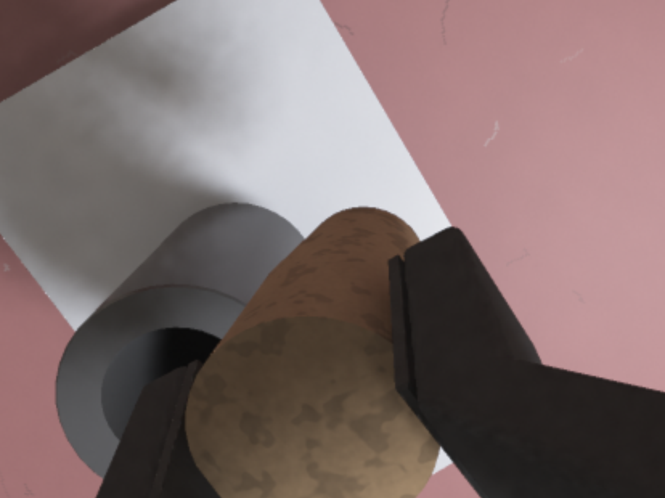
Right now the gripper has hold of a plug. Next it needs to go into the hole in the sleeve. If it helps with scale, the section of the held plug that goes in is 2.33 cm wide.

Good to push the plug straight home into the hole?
Not yet. Tilt the plug's back end 5° to the right and 8° nearer to the camera, pivoting on its tip. Shift the plug 21.6 mm to the left and 29.9 mm further from the camera. Then slide it straight in.
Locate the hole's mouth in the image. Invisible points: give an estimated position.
(180, 398)
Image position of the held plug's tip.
(365, 264)
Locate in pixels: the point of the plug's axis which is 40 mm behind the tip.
(323, 401)
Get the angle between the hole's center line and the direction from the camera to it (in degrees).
26°
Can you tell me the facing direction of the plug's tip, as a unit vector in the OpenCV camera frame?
[-0.01, -0.33, 0.95]
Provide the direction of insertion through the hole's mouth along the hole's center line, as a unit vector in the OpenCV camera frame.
[-0.14, -0.23, 0.96]
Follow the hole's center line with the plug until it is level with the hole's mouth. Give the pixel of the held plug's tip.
(365, 257)
